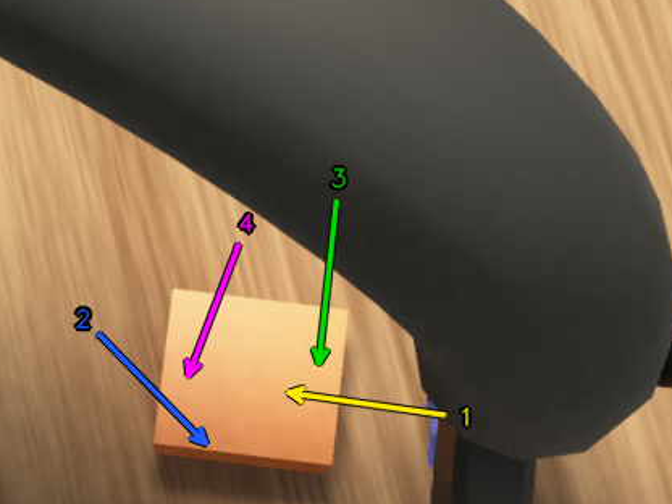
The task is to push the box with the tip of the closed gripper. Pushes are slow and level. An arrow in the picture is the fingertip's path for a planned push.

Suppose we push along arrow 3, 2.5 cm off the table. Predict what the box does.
It slides, and turns clockwise by about 20° (seen from above).
